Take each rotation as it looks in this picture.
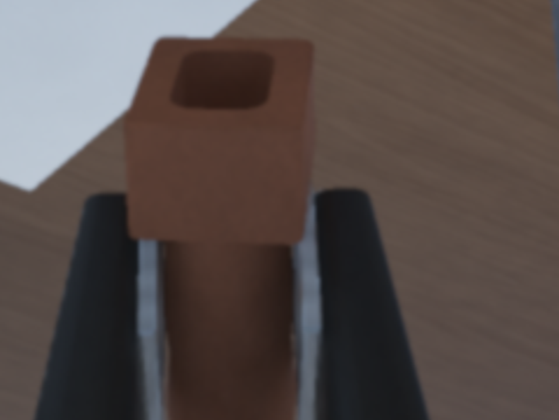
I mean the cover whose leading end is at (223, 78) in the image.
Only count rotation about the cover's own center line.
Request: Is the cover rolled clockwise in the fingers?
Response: yes

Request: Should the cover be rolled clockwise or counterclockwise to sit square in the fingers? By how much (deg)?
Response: counterclockwise, 7°
